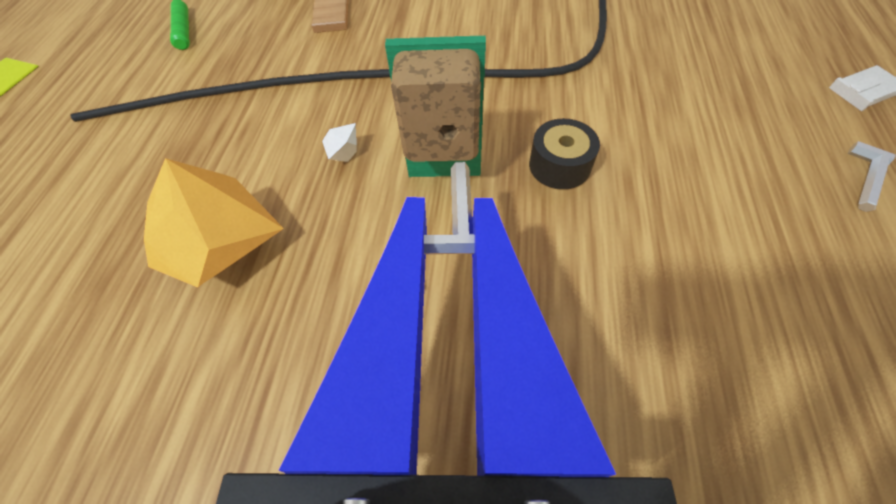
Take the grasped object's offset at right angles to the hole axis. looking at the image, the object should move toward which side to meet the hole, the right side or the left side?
the left side

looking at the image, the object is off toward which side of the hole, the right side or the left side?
the right side

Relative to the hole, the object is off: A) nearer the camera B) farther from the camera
A

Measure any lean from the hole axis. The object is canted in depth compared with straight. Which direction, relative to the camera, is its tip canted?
Away from the camera

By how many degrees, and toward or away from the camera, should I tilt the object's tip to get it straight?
6 degrees, toward the camera.
